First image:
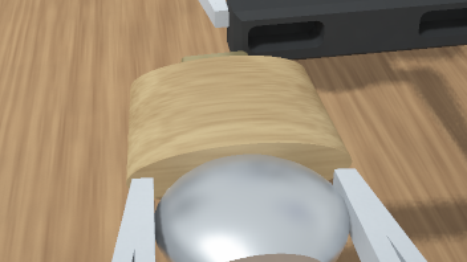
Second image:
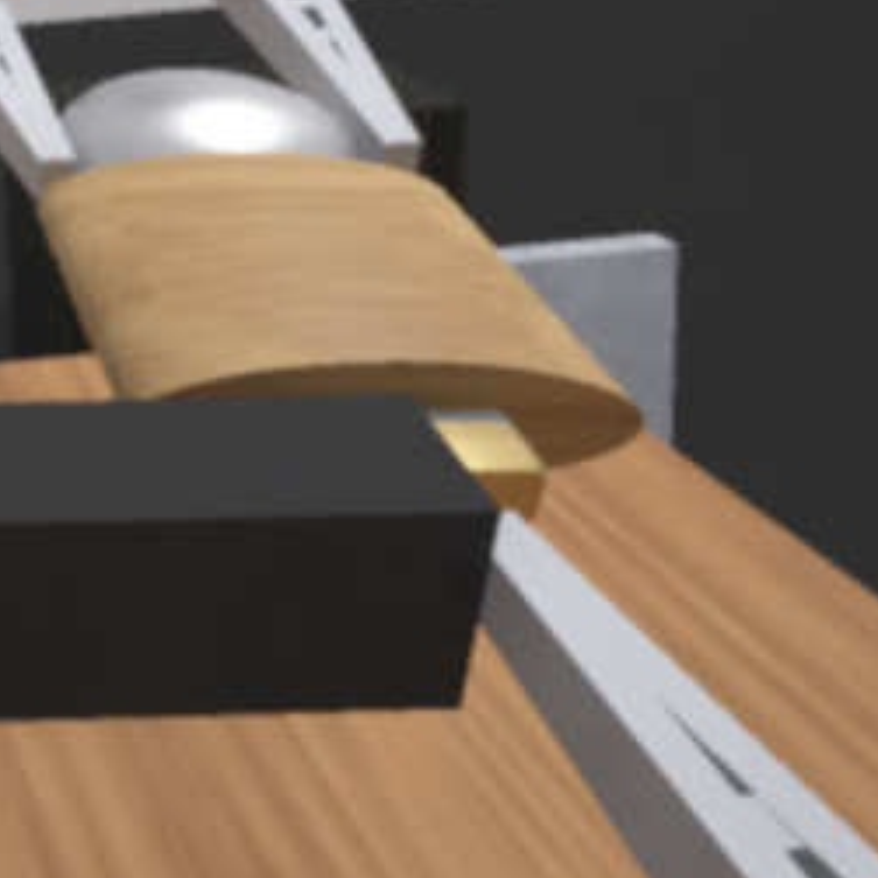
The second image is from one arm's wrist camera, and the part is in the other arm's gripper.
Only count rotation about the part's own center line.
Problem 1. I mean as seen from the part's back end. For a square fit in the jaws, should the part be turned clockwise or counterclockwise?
clockwise
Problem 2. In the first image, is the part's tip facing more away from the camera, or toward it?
away
